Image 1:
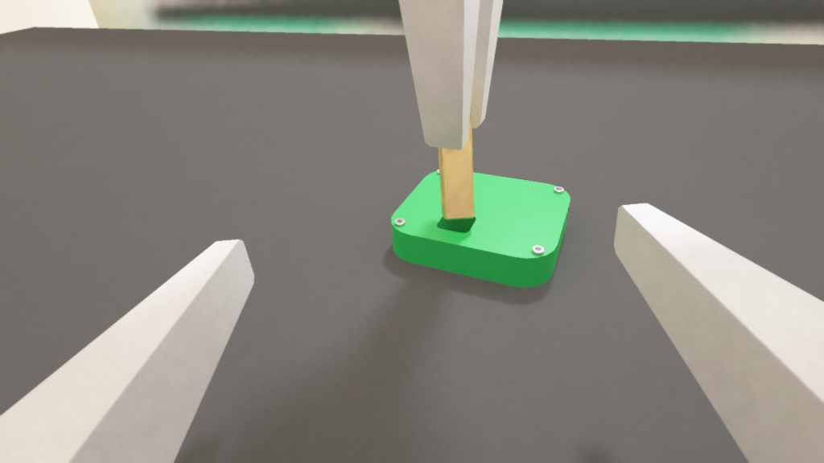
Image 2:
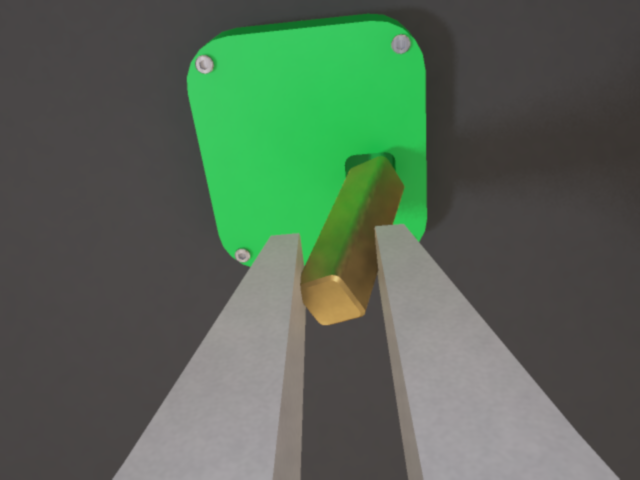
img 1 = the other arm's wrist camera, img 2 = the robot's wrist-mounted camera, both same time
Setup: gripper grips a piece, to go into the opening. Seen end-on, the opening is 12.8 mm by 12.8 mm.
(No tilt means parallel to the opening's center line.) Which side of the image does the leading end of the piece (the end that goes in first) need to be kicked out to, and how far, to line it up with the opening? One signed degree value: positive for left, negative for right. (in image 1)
4°

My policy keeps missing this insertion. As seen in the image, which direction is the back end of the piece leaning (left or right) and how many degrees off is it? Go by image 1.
Left, 4 degrees

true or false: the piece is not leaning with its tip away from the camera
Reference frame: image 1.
true

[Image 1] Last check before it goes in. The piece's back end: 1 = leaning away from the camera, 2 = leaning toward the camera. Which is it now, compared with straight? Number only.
1

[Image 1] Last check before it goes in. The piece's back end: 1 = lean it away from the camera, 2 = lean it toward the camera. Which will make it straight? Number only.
2

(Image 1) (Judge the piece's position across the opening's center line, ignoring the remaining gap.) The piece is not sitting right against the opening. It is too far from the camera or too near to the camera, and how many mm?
Too near to the camera, by 2 mm.

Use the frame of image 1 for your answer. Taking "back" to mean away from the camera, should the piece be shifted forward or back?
back
